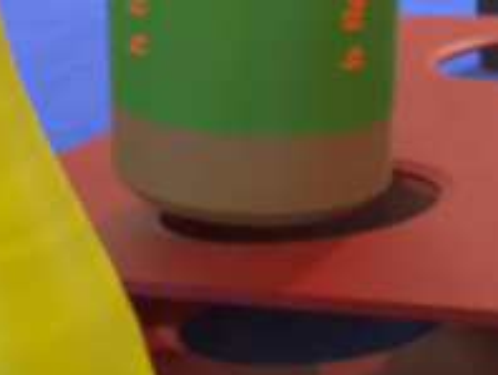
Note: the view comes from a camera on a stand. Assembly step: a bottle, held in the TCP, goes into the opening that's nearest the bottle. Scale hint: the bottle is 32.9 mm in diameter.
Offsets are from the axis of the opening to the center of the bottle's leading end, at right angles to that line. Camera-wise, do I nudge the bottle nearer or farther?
farther
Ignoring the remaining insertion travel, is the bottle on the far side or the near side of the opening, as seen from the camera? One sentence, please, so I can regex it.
It is on the near side.
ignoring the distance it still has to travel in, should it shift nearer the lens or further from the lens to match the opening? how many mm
further from the lens, 3.0 mm
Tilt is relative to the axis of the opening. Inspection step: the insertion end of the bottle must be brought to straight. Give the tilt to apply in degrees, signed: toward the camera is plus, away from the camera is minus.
2.7°
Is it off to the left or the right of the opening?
left
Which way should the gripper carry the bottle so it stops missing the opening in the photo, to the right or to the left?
It should carry it to the right.
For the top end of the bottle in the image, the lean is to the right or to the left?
right
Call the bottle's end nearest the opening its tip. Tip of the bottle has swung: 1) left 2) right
1
